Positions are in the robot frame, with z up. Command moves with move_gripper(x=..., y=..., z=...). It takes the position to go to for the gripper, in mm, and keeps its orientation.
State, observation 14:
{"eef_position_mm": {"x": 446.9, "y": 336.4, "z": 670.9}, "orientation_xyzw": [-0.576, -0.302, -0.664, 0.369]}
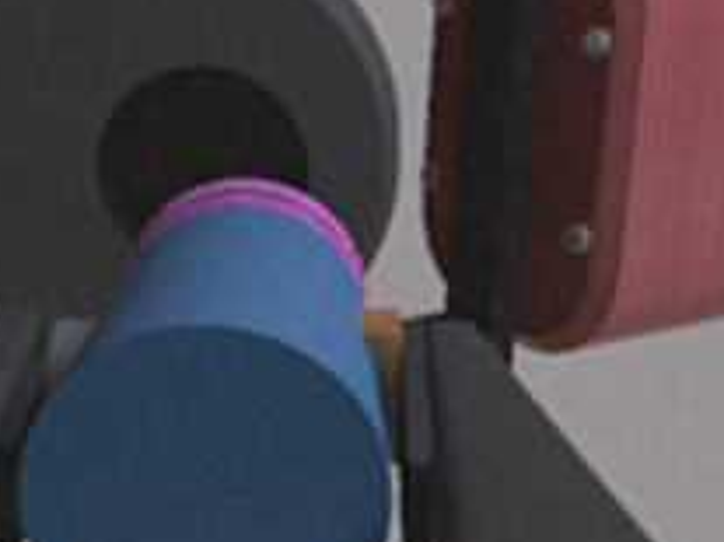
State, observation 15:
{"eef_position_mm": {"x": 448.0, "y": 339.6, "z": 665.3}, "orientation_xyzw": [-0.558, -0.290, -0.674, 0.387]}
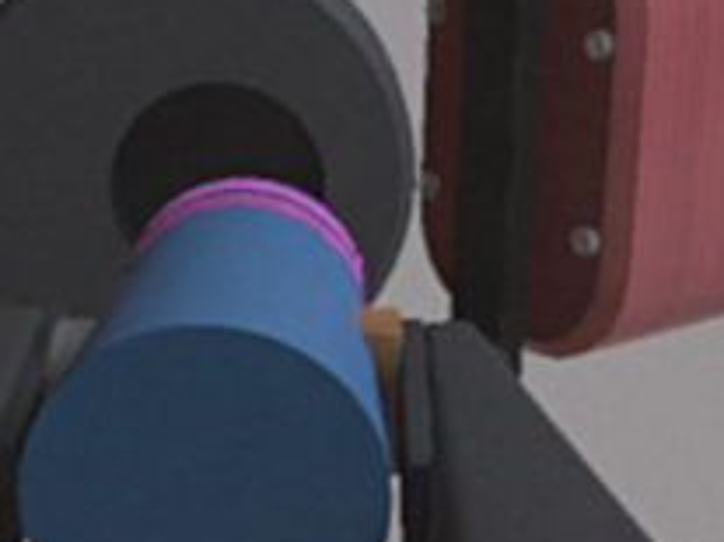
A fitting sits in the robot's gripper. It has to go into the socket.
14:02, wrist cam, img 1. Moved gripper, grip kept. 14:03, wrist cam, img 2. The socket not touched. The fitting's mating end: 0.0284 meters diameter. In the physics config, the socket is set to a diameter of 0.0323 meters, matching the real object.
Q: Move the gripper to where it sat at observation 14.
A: move_gripper(x=446.9, y=336.4, z=670.9)
